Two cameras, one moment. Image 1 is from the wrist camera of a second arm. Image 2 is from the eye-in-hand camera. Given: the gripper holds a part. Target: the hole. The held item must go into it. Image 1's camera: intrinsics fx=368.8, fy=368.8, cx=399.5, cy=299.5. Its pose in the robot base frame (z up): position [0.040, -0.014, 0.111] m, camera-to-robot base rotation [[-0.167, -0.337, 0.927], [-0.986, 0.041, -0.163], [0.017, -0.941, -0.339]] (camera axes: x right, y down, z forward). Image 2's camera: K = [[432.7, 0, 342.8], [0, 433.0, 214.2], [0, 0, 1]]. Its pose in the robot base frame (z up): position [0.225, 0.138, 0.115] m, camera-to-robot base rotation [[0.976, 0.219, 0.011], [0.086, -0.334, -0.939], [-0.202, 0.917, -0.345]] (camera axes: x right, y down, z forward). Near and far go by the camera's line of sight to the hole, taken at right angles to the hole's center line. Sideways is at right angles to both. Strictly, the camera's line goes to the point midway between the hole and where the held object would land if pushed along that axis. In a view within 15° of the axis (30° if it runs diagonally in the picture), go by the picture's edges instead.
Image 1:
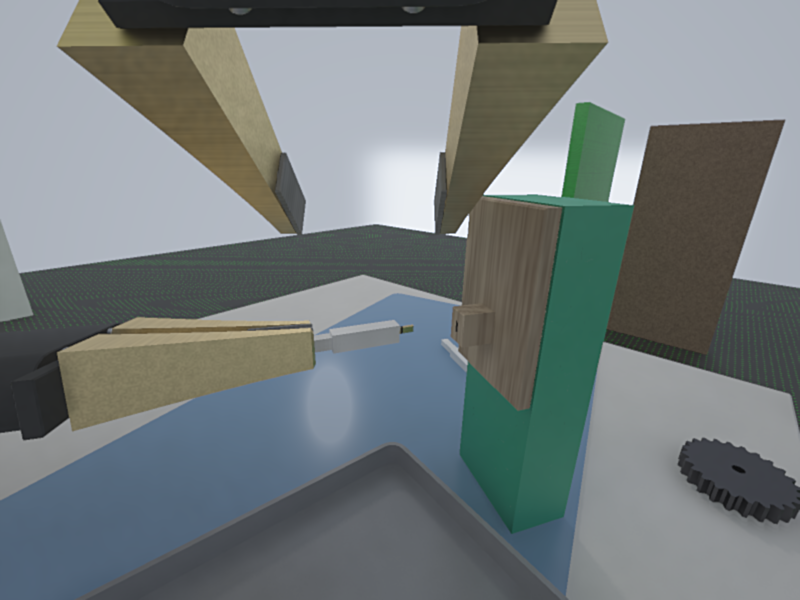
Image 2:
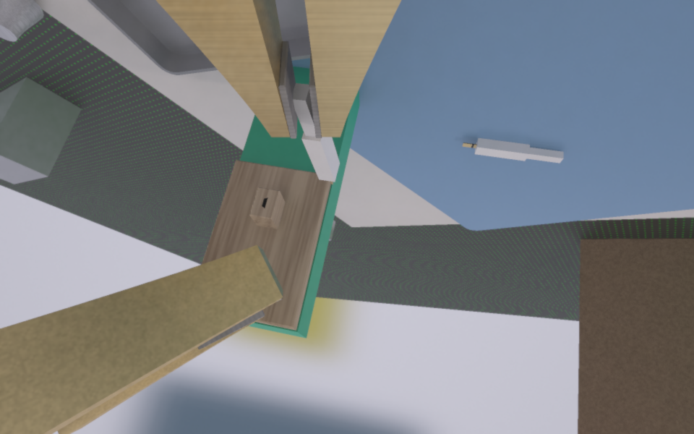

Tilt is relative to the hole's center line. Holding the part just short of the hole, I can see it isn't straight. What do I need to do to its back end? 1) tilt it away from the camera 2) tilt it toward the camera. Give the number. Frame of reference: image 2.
2

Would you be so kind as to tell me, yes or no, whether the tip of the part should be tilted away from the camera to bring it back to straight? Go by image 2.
Yes
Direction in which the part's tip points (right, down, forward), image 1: [0.92, -0.11, 0.37]
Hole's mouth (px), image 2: [264, 202]
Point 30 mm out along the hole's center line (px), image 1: [393, 334]
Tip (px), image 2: [332, 180]
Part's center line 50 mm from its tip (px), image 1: [320, 343]

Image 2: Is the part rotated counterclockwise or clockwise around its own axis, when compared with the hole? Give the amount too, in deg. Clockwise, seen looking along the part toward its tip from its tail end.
Clockwise, 2°
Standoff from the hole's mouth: 8.6 mm

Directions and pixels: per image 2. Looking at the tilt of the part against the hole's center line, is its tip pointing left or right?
Right
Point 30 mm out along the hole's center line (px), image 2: [248, 175]
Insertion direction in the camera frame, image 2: [0.06, 0.36, 0.93]
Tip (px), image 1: [413, 328]
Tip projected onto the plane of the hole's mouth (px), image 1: [427, 326]
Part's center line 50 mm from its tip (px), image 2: [311, 121]
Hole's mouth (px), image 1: [456, 326]
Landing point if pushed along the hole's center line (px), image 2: [334, 187]

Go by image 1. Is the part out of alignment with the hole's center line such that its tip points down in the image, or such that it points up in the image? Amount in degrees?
Up, 2°

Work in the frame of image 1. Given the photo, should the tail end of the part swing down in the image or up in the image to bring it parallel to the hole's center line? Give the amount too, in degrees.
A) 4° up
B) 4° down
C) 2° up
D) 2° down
C
